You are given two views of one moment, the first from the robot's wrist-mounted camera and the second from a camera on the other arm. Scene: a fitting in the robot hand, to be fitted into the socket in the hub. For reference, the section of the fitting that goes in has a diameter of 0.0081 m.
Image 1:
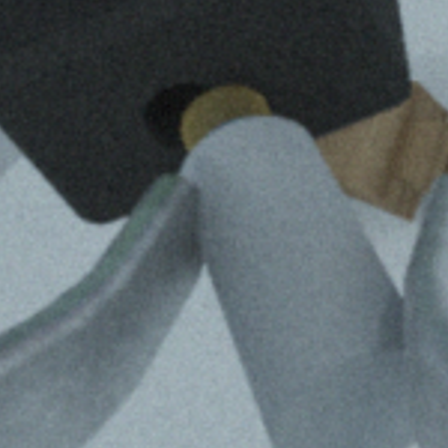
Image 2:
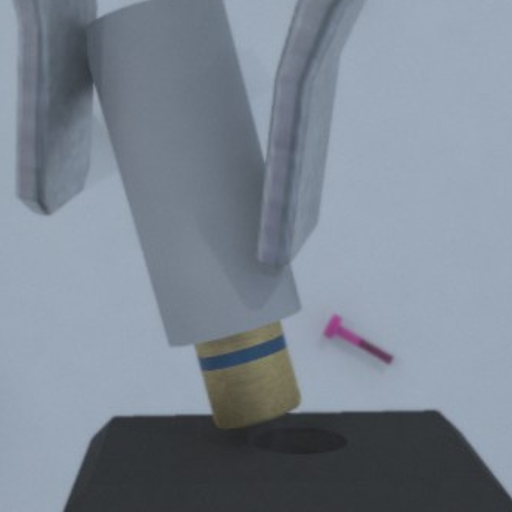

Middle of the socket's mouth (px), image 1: [190, 121]
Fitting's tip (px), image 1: [224, 118]
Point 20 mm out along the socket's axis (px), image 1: [186, 273]
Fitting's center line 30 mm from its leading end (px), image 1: [329, 344]
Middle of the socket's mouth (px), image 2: [299, 436]
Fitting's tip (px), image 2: [259, 414]
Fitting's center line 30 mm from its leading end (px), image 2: [173, 95]
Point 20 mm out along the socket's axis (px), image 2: [295, 215]
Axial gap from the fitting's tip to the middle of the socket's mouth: 2.2 mm
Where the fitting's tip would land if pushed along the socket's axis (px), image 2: [259, 438]
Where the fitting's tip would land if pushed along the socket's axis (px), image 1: [224, 103]
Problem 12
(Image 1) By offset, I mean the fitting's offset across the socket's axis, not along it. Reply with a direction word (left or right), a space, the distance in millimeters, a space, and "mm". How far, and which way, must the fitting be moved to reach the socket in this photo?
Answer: left 3.0 mm
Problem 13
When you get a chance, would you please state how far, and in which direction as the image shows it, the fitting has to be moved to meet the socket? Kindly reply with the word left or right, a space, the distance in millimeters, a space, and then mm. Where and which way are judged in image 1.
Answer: left 3.0 mm
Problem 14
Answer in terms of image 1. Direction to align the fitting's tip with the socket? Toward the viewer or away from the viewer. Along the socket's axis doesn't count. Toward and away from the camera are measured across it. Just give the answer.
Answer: Away
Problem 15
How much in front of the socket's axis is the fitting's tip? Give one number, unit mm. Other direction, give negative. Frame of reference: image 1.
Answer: 2.1
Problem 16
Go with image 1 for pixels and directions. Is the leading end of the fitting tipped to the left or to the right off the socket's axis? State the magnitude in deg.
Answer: Left, 15.5°
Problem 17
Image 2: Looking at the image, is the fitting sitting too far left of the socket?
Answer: Yes
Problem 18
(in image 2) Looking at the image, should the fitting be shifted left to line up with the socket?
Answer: No
